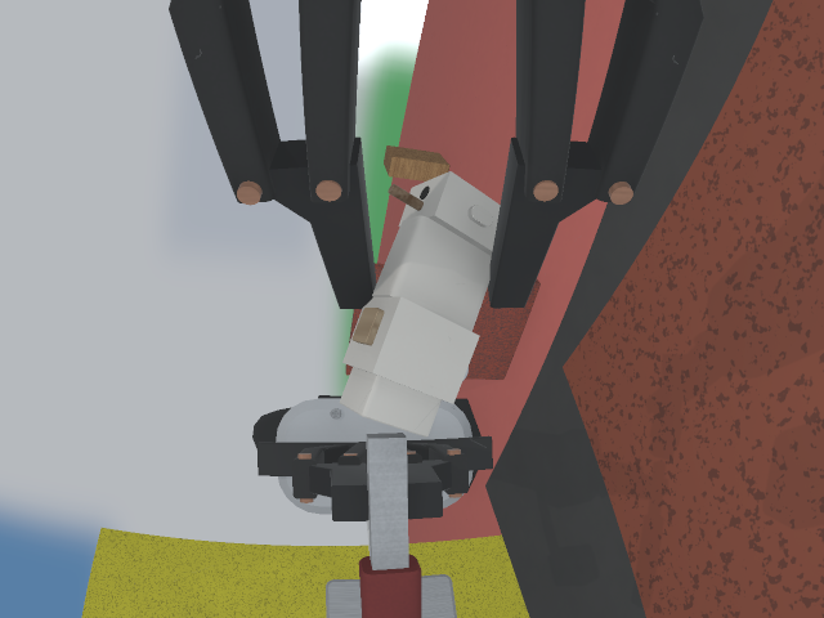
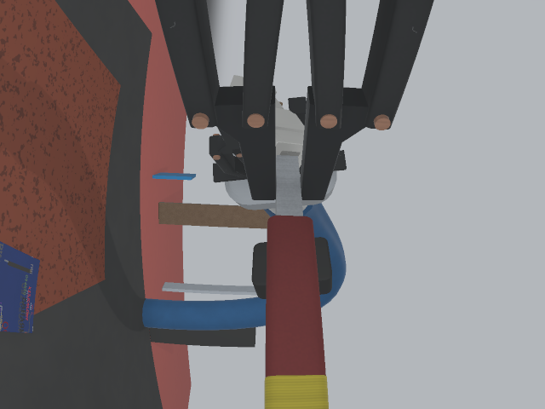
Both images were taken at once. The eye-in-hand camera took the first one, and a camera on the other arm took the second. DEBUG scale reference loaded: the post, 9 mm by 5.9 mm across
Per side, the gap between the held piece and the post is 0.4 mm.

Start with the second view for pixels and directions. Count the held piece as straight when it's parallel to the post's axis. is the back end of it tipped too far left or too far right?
left
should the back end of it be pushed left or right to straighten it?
right
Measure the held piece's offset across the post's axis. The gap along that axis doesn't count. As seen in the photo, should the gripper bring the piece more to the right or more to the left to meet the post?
It should bring it more to the left.
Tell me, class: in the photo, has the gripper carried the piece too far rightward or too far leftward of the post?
It has carried it too far rightward.
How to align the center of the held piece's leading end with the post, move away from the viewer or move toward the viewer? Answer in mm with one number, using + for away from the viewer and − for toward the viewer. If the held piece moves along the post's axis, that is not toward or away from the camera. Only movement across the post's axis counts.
-1.2
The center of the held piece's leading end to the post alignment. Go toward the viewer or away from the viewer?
Toward
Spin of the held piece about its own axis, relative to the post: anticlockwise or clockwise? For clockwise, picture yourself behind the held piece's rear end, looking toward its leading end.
Anticlockwise
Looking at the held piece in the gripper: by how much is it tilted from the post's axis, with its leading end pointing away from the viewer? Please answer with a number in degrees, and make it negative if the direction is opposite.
5
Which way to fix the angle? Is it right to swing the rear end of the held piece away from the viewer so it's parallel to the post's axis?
Yes
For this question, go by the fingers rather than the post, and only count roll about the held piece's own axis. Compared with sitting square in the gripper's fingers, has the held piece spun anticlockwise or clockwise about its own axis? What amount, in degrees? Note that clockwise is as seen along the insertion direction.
Anticlockwise, 32 degrees
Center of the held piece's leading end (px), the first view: x=382, y=420
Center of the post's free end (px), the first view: x=386, y=435
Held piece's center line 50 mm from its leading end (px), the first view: x=454, y=229
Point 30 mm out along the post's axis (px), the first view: x=384, y=309
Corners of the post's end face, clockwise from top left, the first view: x=366, y=433, x=403, y=432, x=407, y=437, x=368, y=438
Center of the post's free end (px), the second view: x=286, y=161
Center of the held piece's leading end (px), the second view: x=288, y=157
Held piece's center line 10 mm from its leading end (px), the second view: x=279, y=143
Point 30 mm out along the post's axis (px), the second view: x=284, y=122
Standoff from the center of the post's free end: 3.9 mm
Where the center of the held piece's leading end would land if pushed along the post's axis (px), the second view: x=288, y=163
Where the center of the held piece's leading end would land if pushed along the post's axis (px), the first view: x=382, y=436
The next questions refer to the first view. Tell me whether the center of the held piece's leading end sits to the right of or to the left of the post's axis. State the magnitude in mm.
Left, 0.8 mm
